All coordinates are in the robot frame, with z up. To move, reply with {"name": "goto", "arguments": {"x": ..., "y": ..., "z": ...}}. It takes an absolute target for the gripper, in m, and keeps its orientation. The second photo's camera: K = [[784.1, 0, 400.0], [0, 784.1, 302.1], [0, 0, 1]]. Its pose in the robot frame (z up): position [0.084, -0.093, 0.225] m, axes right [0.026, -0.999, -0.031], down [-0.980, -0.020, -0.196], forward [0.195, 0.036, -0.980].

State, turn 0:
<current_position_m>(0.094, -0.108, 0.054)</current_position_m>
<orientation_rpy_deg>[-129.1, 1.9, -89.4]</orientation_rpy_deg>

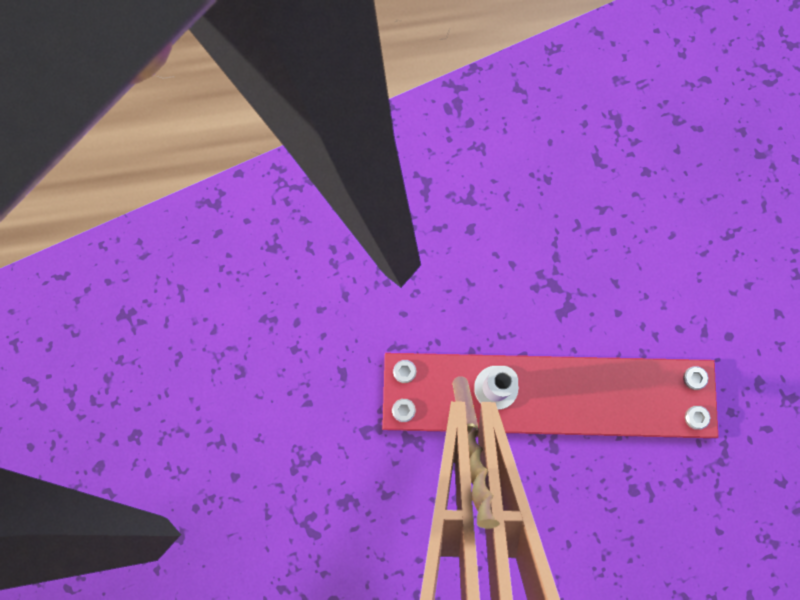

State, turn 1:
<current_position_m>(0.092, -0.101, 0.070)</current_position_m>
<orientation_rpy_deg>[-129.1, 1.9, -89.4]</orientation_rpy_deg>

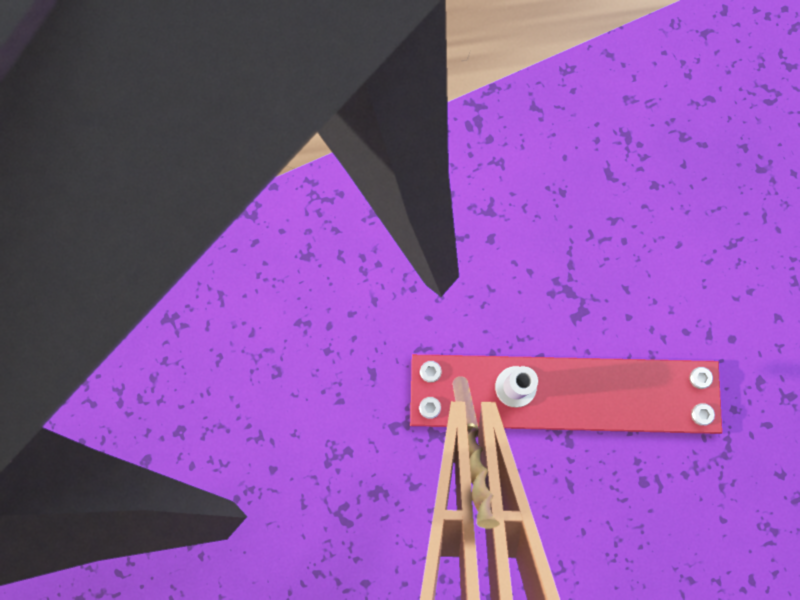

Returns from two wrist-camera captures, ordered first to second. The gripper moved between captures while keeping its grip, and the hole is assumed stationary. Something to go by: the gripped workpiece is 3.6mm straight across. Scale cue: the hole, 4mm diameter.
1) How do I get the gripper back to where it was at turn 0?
{"name": "goto", "arguments": {"x": 0.094, "y": -0.108, "z": 0.054}}

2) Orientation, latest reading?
[-129.1, 1.9, -89.4]
